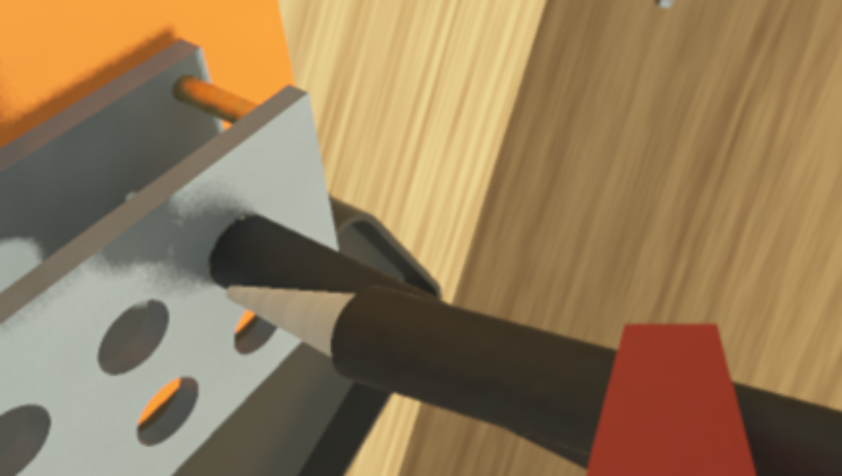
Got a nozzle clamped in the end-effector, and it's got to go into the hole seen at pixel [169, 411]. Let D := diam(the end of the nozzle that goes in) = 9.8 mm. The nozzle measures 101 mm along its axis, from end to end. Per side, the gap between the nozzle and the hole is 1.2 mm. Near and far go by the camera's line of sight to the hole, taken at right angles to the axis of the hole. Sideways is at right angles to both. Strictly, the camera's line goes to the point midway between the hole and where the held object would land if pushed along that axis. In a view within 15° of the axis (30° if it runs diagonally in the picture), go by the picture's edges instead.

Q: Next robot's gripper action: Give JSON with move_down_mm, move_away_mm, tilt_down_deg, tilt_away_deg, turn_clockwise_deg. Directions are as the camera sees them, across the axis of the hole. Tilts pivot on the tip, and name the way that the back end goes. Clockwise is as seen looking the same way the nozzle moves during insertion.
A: {"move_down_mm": 19.2, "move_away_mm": 23.9, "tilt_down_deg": 7, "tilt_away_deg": 10, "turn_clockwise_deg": 0}
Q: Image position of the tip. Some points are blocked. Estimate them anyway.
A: x=231, y=292
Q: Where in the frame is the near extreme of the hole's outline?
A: x=148, y=402
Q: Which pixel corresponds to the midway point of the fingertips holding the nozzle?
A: x=670, y=407
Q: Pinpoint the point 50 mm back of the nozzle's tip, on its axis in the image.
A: x=525, y=378
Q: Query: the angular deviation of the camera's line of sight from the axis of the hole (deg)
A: 57.6 degrees
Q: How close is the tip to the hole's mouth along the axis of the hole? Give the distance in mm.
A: 12 mm
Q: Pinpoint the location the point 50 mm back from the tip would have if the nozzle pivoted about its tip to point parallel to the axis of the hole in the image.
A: x=522, y=438
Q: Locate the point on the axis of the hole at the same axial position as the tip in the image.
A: x=226, y=442
